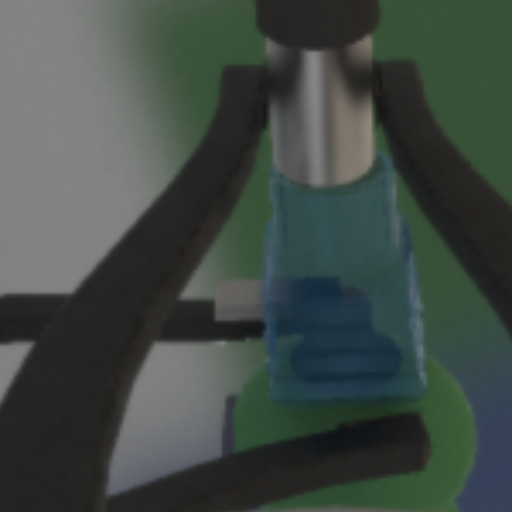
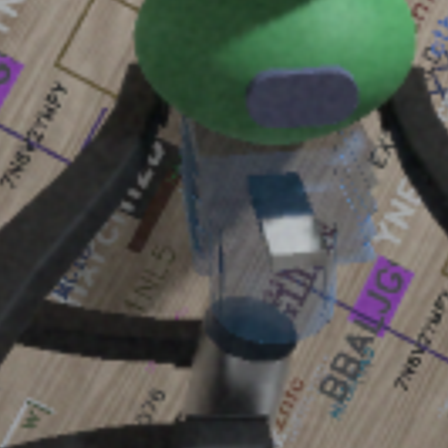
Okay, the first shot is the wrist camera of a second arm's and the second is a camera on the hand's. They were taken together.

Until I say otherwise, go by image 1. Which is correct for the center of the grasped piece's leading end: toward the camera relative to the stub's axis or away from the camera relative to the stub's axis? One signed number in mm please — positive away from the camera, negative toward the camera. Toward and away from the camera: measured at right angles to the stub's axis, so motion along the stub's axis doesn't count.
3.6
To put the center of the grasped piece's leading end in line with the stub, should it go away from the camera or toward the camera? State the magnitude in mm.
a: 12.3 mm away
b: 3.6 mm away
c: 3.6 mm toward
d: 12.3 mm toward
c
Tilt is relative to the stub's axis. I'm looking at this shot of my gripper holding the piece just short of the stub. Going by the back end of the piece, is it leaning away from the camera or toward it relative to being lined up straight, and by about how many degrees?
Toward the camera, 11°
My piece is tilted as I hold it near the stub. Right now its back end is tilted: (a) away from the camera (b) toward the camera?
b
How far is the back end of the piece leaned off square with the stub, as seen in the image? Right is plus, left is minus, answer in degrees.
2°
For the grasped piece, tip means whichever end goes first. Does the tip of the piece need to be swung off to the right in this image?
Yes.
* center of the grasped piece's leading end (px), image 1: (331, 166)
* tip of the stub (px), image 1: (323, 156)
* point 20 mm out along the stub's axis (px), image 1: (326, 243)
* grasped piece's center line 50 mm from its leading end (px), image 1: (349, 402)
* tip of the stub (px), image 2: (250, 327)
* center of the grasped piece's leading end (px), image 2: (272, 303)
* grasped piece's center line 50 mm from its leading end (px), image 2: (273, 65)
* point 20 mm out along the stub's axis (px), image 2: (271, 240)
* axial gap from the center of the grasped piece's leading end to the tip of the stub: 4.9 mm
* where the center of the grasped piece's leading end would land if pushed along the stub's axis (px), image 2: (267, 323)
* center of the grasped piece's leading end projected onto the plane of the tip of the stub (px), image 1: (330, 145)
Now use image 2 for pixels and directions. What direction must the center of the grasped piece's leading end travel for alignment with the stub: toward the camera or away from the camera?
toward
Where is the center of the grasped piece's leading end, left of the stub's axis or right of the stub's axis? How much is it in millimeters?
right, 2.9 mm
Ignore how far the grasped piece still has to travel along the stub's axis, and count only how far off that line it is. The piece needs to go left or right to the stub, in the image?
Left
